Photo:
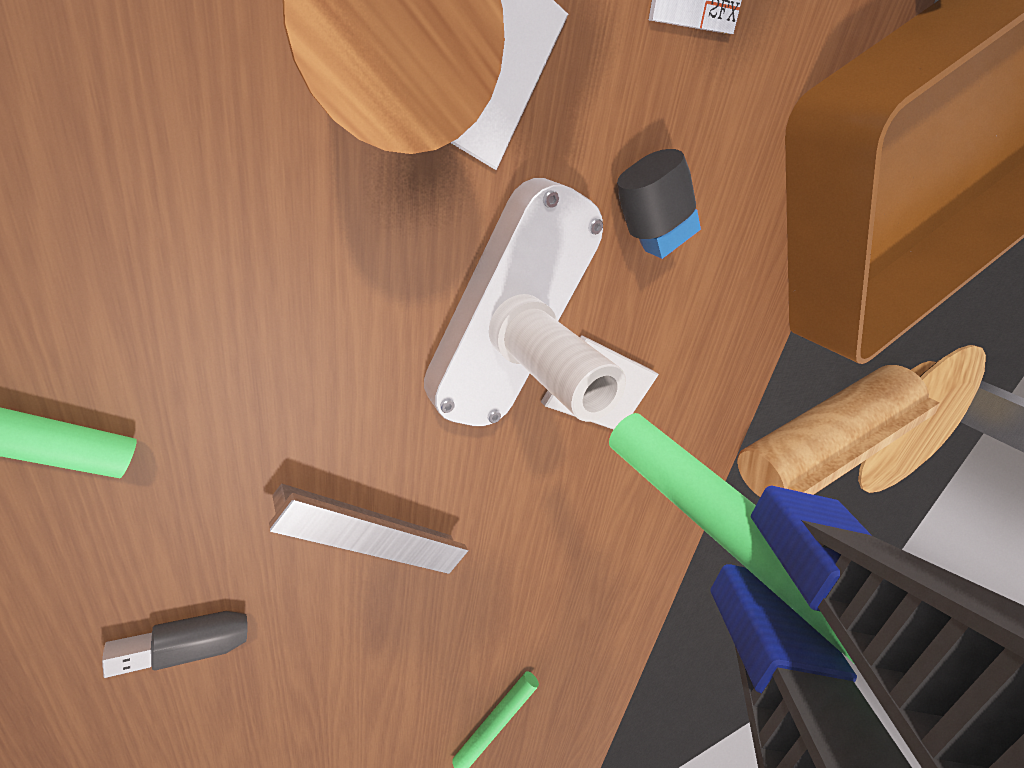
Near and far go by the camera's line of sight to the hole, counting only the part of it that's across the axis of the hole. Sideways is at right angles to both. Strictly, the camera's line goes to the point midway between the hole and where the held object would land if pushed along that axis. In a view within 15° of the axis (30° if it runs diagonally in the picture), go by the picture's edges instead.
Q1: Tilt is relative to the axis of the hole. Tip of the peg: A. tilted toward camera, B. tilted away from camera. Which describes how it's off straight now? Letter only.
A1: A
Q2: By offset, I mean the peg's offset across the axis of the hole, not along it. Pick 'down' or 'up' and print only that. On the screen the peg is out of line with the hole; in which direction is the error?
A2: down
